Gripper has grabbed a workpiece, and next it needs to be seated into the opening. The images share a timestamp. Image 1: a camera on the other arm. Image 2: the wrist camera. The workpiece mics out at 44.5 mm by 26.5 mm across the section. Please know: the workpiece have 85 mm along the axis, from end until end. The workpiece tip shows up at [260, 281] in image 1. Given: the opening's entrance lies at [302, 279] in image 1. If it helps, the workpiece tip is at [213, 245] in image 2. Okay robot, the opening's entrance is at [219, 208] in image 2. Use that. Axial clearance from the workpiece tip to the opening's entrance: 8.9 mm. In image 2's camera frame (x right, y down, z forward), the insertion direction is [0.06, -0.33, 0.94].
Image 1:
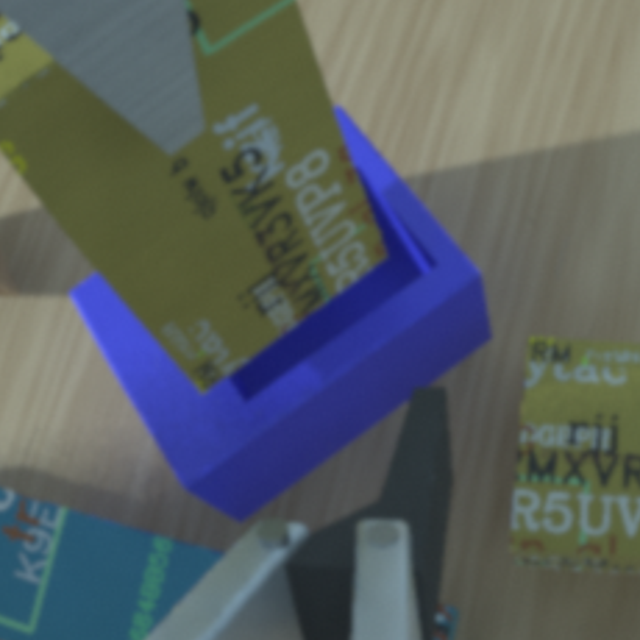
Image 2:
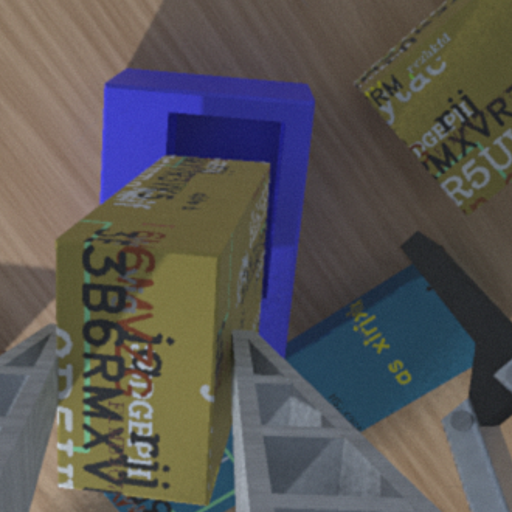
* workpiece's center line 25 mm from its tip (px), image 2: [196, 273]
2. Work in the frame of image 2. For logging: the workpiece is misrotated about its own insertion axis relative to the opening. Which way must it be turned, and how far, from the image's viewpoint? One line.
clockwise 2 degrees
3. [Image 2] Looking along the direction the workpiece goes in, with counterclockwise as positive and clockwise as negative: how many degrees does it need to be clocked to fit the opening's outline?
-2°
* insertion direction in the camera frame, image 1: [0.02, 0.40, 0.92]
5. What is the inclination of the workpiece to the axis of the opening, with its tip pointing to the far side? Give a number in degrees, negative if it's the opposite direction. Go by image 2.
1
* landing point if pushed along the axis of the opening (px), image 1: [272, 298]
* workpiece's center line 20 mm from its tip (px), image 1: [228, 227]
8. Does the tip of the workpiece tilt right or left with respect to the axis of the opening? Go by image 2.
right
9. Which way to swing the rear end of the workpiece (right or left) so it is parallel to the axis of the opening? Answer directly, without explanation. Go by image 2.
right
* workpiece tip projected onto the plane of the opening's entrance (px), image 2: [214, 235]
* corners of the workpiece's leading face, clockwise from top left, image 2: [166, 157], [268, 164], [257, 329], [162, 319]
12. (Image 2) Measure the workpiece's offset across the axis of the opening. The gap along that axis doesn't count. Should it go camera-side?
Yes.
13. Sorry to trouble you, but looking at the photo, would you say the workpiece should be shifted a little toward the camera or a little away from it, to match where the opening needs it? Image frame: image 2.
toward
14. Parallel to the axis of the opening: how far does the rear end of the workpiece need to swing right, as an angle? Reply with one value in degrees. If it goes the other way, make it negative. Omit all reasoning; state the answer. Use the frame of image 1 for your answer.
2
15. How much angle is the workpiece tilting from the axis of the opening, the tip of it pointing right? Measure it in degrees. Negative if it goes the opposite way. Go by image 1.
2
